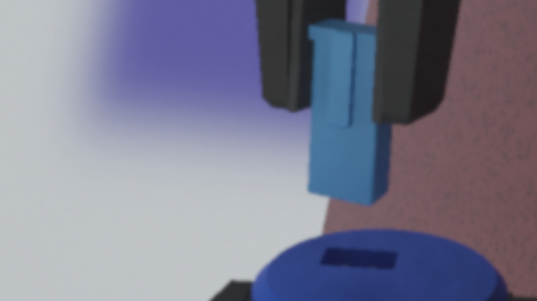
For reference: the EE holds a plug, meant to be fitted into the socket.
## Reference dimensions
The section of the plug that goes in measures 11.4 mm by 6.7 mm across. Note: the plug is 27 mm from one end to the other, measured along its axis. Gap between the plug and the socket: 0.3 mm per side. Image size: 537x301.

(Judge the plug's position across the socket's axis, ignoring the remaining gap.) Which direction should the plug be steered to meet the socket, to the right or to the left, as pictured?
It should be steered to the right.

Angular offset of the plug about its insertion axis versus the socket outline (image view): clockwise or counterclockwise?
clockwise

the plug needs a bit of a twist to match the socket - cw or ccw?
ccw

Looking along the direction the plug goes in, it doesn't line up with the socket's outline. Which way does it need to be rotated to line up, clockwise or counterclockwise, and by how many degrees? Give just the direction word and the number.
counterclockwise 18

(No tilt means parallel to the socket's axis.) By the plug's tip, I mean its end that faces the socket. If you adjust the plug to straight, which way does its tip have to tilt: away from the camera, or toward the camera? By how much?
Toward the camera, 4 degrees

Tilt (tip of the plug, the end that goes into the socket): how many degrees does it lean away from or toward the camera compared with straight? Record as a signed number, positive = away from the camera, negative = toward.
4°
